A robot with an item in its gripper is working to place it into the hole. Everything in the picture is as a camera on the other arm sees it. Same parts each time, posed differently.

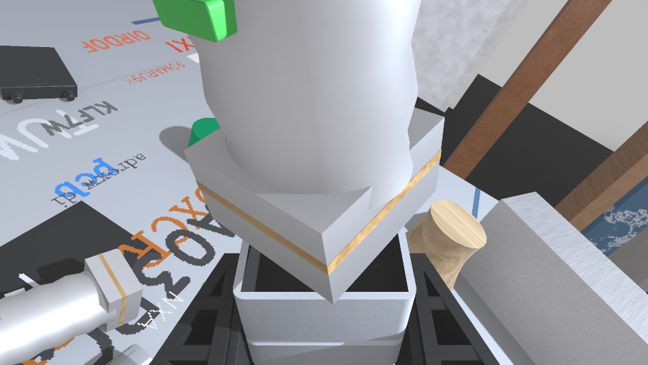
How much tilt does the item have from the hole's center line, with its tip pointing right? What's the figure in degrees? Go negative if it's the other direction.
6
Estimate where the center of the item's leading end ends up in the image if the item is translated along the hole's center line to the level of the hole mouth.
(324, 238)
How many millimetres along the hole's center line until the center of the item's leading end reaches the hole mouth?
6.8 mm

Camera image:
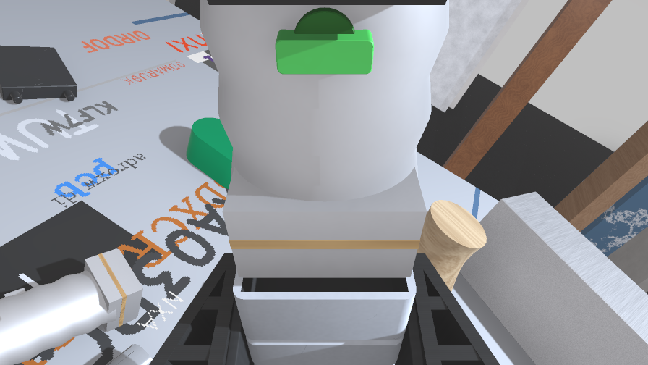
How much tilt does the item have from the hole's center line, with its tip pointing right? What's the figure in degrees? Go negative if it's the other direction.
0
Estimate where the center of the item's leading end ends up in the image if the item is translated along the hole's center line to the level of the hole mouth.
(324, 228)
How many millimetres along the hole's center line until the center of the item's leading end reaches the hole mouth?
2.4 mm

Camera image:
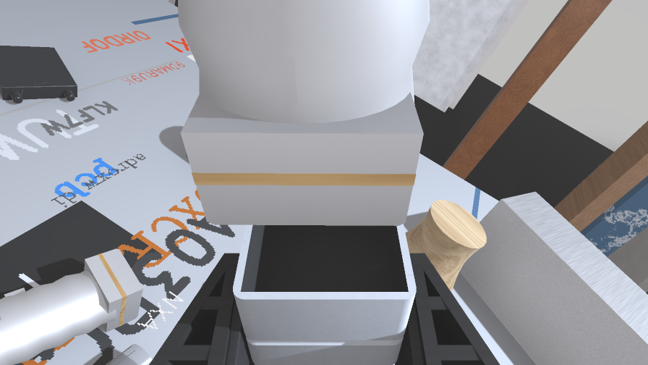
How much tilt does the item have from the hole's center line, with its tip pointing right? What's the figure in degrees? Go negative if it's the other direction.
0
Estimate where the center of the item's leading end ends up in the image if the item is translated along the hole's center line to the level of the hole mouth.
(311, 228)
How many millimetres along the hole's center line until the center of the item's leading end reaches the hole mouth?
13.6 mm

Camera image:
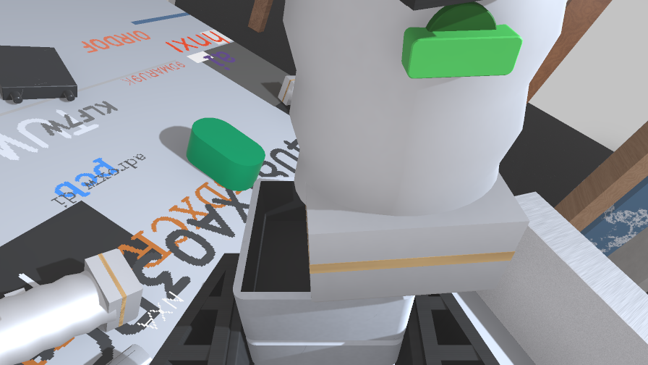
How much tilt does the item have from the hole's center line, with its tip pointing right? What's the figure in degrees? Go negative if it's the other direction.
0
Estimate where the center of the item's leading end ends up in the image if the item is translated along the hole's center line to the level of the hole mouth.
(382, 248)
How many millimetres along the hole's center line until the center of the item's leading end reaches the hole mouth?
4.2 mm

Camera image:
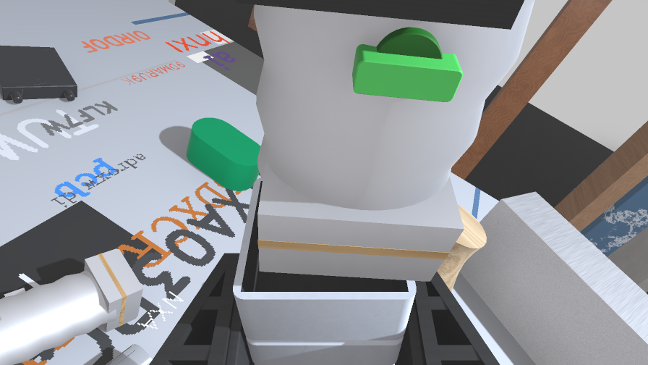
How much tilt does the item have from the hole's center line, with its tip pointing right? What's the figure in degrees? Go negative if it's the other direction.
-6
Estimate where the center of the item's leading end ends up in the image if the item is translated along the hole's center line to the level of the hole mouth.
(342, 228)
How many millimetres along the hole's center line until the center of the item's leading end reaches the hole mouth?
3.9 mm

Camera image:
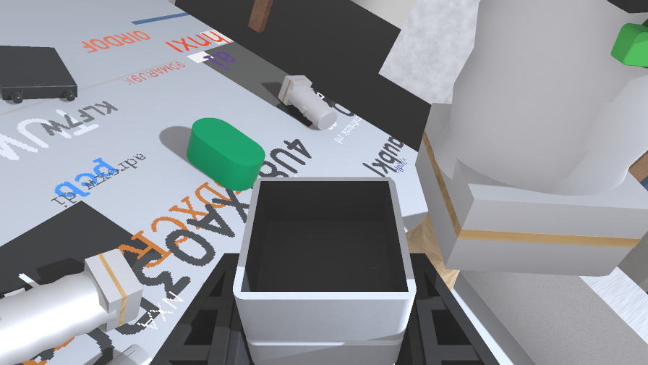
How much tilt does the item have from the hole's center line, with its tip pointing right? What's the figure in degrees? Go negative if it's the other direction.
-4
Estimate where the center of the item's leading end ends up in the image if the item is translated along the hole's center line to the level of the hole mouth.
(493, 224)
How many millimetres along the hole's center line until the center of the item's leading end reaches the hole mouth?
1.6 mm
